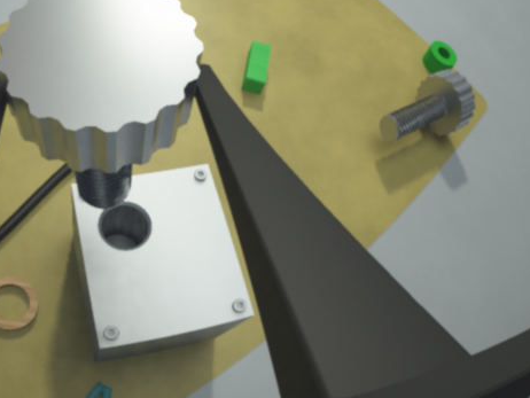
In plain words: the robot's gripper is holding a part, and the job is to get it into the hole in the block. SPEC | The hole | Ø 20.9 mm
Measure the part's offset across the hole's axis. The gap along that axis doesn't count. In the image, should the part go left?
No
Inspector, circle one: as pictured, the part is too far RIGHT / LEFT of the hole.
Left
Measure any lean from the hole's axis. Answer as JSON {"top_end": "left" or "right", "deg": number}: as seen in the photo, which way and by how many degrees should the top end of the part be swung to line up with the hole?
{"top_end": "right", "deg": 3}
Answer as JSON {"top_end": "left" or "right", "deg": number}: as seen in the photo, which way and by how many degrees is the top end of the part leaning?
{"top_end": "left", "deg": 3}
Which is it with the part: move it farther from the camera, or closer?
Move it farther from the camera, 2.5 mm.
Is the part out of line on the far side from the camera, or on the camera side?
On the camera side, 2.5 mm.
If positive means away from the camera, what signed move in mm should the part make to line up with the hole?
+2.5 mm
